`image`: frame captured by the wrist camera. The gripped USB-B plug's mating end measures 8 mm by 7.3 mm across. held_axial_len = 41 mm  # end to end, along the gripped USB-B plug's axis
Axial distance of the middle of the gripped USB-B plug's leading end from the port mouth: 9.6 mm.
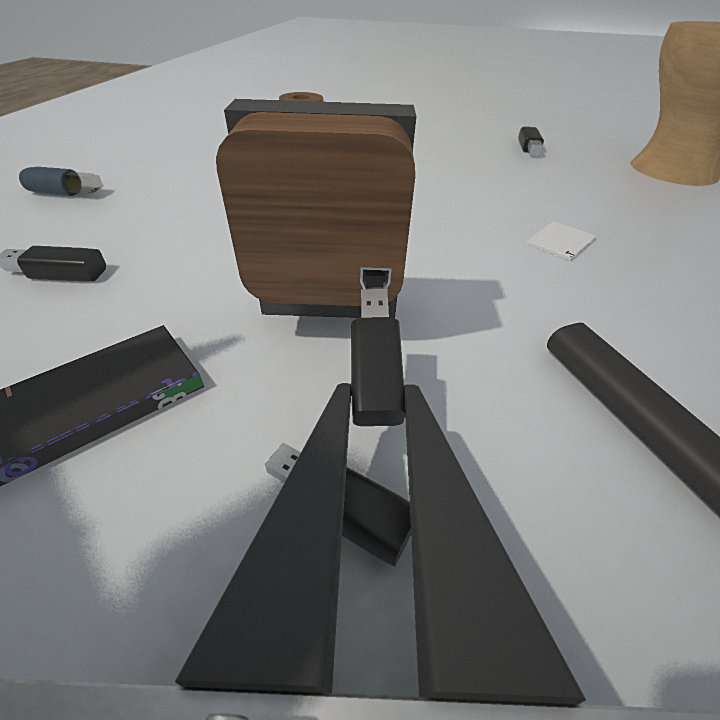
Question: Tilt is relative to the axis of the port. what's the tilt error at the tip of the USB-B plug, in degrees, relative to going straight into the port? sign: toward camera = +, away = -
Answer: +14°
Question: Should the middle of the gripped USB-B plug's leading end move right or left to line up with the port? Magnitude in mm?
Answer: 0.4 mm right
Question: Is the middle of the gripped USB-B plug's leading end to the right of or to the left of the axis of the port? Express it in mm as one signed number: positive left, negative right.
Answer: 0.4
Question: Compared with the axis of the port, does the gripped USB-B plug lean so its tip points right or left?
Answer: left
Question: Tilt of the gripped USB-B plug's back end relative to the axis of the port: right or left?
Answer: right
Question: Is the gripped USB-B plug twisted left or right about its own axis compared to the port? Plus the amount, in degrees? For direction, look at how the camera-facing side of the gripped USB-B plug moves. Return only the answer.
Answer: 2 deg left
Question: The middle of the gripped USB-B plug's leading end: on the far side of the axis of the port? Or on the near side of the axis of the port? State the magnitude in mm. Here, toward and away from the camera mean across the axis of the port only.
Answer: 0.4 mm to the near side
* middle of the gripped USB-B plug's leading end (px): (373,296)
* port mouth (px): (375,280)
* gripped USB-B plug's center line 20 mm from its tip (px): (375,350)
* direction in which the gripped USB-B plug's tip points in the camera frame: [-0.01, -0.86, 0.52]
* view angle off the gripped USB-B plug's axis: 50 deg
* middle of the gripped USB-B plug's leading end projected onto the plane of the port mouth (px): (374,279)
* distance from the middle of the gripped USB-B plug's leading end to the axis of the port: 0.6 mm
